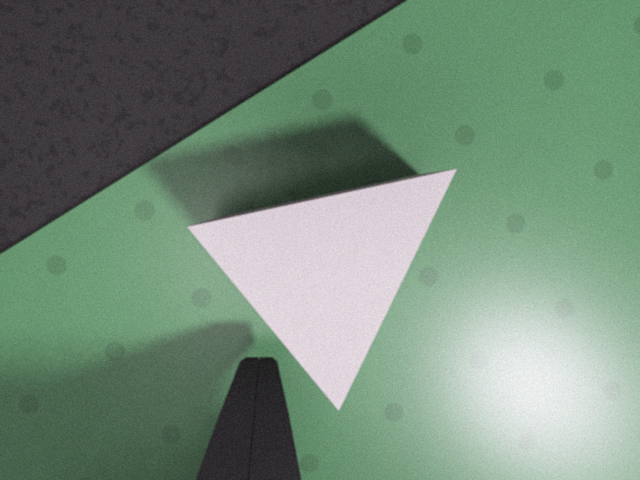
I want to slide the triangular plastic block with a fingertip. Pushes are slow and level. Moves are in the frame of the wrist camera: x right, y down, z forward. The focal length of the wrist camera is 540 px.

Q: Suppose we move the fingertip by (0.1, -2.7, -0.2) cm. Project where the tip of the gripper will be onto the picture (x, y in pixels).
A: (263, 251)

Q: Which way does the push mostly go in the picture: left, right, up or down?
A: up

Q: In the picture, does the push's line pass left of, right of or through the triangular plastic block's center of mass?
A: Left of it

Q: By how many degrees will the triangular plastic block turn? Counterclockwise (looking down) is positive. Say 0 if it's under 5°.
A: -18
